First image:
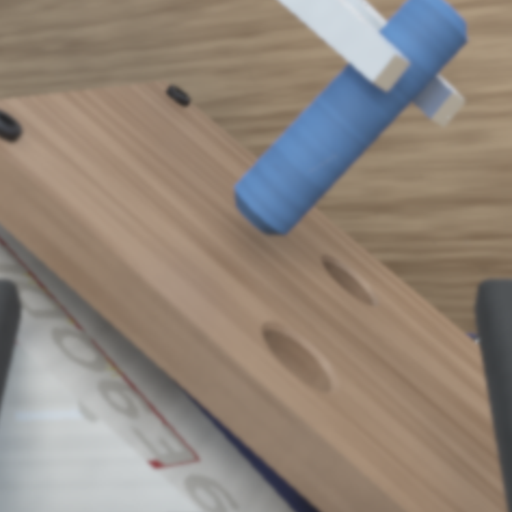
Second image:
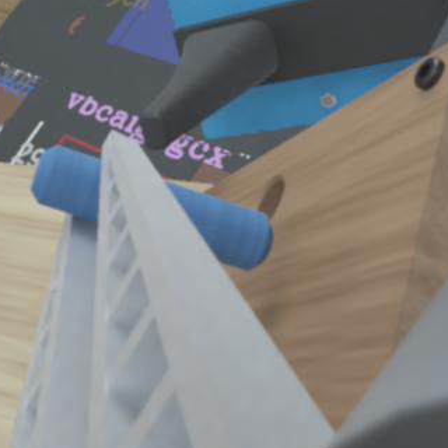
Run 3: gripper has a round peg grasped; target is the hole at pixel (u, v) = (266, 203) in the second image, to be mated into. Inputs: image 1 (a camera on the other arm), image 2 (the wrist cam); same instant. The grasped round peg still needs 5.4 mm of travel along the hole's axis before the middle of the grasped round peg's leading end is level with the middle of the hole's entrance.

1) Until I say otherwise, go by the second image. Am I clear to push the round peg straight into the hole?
Not yet. Swing the round peg's back end 8 degrees up in the image, pivoting on its tip. Move the round peg 7 mm up in the image and 23 mm farther from the camera. Then slide it straight in.
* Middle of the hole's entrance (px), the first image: (300, 356)
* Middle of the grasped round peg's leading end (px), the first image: (251, 219)
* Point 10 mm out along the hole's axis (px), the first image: (346, 301)
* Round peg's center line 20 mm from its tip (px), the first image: (341, 123)
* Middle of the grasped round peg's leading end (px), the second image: (264, 245)
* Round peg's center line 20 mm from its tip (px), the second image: (161, 211)
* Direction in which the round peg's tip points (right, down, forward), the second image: [0.94, 0.31, 0.10]
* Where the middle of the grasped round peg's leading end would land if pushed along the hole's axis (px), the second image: (290, 257)
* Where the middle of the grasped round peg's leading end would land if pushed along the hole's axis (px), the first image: (230, 245)
